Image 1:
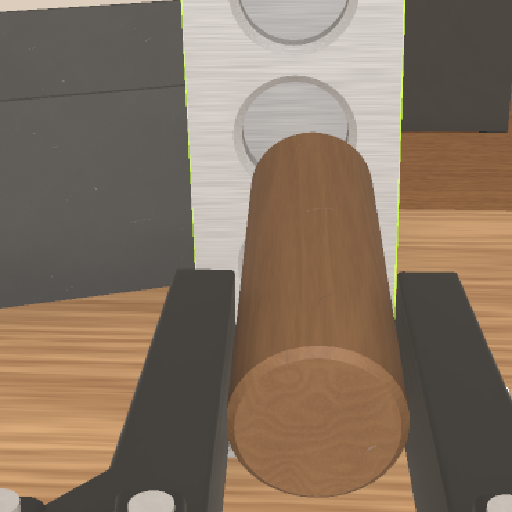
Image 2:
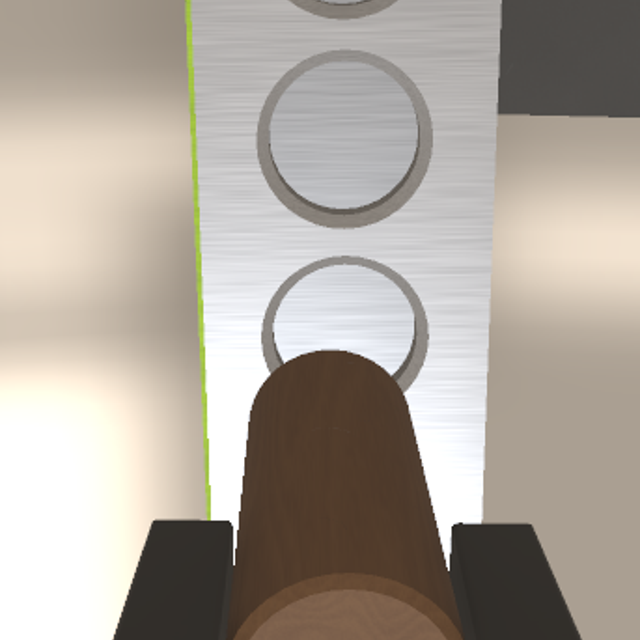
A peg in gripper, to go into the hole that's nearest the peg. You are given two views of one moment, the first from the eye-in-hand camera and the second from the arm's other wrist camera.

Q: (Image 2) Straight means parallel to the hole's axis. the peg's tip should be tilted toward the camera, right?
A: yes
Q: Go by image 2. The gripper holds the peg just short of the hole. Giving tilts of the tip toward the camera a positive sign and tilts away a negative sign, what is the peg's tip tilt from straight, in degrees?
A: -1.7°
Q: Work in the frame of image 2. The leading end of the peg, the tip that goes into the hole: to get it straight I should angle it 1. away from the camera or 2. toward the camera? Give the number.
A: 2
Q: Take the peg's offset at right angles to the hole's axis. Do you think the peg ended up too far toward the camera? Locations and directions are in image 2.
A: No
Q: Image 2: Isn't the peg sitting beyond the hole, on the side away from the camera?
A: Yes
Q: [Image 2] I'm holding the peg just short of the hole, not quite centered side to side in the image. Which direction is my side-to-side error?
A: Leftward.
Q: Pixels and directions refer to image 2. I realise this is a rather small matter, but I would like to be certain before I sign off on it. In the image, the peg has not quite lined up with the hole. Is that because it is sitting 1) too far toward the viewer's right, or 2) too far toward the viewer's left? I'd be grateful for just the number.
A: 2
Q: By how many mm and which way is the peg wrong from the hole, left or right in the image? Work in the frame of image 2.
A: 3.5 mm left
